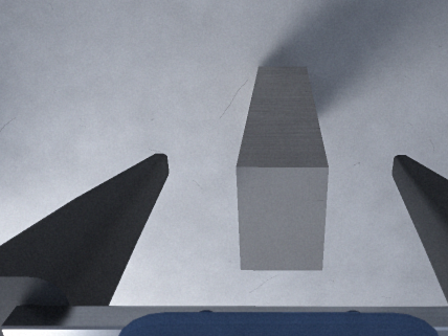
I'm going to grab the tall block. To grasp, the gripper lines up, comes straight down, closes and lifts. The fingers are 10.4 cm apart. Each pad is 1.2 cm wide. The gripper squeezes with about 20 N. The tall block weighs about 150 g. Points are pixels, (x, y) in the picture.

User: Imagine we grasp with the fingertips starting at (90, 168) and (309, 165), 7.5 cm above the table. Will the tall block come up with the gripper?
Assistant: No
